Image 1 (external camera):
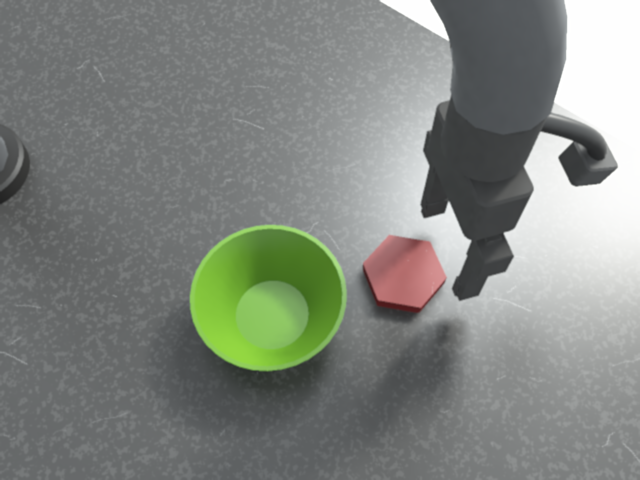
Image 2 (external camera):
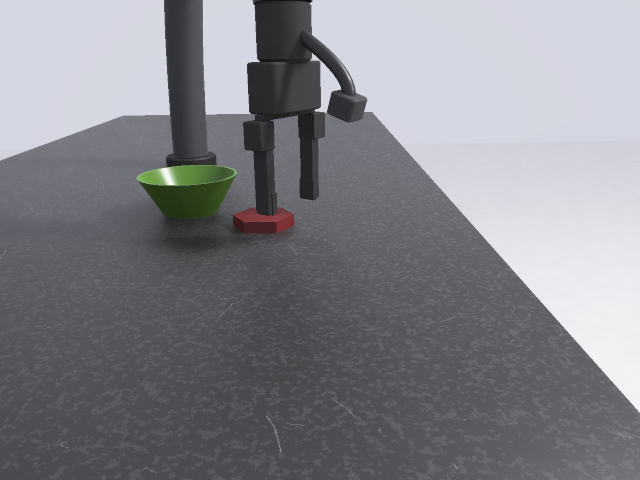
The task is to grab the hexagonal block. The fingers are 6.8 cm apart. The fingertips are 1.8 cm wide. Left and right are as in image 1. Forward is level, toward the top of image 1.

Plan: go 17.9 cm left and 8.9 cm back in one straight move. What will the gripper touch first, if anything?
The bowl
